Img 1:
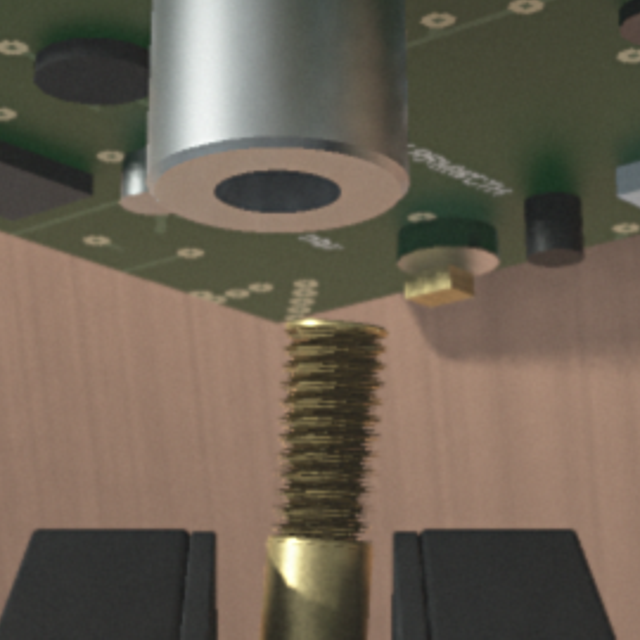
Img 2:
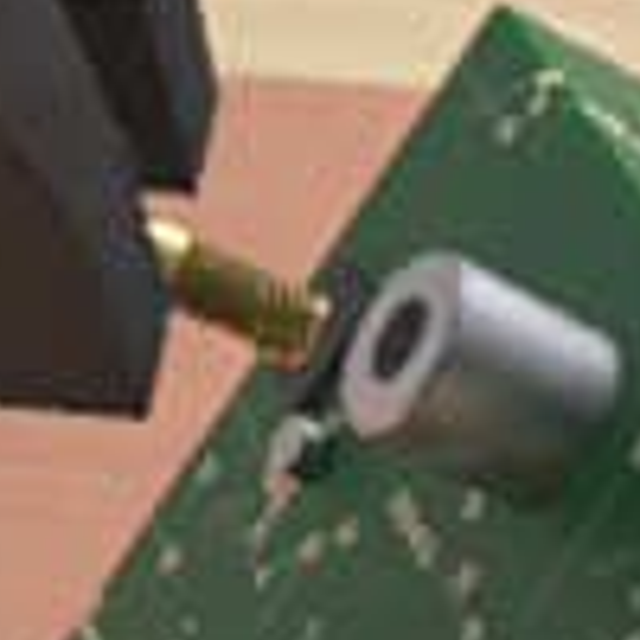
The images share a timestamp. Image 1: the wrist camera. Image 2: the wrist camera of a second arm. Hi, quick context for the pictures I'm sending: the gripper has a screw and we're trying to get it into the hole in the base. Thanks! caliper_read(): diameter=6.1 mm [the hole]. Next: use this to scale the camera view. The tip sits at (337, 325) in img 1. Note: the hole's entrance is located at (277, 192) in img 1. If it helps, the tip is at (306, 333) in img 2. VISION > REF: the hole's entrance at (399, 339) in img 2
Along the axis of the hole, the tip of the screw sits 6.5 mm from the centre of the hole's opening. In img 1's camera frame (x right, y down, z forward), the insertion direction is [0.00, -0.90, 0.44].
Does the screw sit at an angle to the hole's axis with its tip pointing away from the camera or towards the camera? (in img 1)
Towards
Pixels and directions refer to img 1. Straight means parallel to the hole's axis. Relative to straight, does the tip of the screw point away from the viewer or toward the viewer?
toward
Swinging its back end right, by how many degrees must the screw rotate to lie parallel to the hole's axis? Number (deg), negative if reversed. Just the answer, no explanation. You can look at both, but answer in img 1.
4.7
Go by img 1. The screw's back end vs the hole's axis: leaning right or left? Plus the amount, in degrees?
Left, 4.7 degrees
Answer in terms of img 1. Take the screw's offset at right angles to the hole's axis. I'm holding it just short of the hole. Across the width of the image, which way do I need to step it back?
To the left.
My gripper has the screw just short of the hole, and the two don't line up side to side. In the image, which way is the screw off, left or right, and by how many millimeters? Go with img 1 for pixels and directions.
Right, 2.8 mm
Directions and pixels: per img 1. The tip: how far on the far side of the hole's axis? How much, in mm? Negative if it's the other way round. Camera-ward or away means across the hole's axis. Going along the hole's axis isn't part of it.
0.1
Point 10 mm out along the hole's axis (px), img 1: (276, 399)
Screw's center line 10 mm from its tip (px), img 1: (320, 548)
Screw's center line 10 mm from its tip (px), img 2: (164, 264)
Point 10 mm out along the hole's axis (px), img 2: (269, 271)
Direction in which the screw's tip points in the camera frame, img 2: [0.89, 0.44, 0.10]
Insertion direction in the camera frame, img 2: [0.84, 0.46, 0.29]
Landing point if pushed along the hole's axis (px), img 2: (391, 377)
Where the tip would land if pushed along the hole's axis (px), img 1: (336, 192)
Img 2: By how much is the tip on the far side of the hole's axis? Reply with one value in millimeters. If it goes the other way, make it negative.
-1.5
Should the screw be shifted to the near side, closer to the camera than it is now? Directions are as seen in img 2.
No
